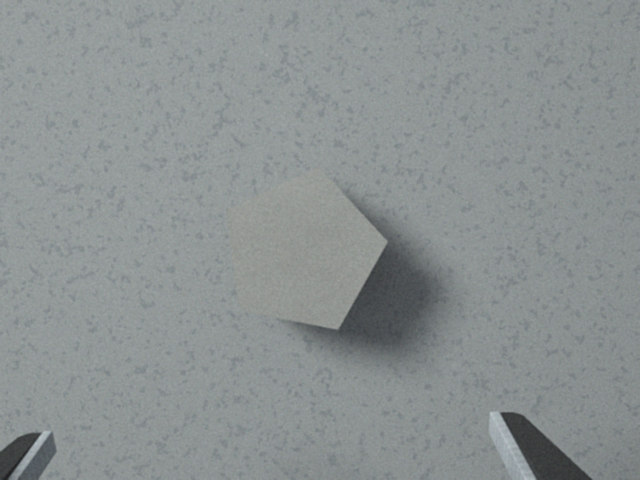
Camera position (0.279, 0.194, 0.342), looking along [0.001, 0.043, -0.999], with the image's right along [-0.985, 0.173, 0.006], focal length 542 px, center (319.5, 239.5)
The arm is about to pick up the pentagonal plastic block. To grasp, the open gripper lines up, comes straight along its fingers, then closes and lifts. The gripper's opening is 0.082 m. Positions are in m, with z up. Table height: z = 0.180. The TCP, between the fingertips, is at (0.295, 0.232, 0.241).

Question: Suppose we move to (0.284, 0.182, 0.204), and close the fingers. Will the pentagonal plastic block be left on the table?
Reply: Yes

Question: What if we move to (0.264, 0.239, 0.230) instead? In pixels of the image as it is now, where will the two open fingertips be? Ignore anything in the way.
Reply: (232, 427) and (623, 410)

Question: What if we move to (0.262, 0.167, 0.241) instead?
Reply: (160, 70) and (605, 52)

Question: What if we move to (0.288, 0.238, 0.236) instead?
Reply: (103, 452) and (515, 434)

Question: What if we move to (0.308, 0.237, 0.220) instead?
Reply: (43, 434) and (403, 418)
